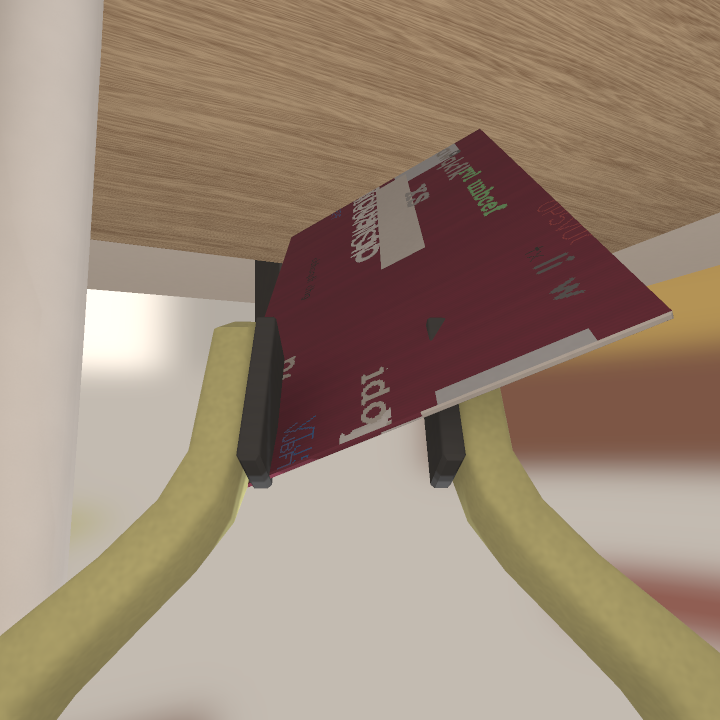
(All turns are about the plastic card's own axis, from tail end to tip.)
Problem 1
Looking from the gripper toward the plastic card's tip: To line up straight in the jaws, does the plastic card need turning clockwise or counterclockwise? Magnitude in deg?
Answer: 30° clockwise

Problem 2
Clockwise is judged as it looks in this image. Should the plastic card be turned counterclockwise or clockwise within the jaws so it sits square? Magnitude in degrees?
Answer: 30° clockwise
